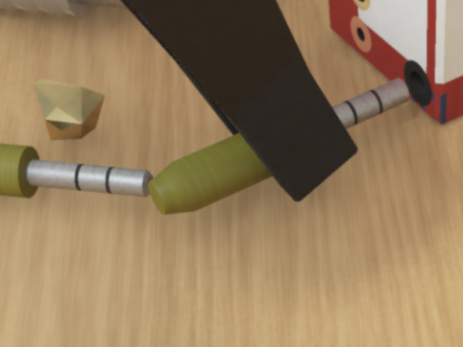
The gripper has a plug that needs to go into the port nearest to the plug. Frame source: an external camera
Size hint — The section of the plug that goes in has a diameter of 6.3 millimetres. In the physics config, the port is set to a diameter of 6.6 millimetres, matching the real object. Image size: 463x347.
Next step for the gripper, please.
It's lined up and straight, so slide it straight in.
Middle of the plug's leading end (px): (405, 88)
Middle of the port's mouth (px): (417, 83)
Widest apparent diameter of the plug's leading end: 18 px
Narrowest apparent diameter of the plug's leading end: 8 px
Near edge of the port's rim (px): (423, 80)
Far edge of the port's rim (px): (412, 85)
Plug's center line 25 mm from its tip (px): (321, 125)
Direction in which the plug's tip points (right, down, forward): [0.81, -0.45, 0.37]
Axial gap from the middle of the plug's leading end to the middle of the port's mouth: 4 mm
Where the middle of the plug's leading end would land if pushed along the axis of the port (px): (417, 83)
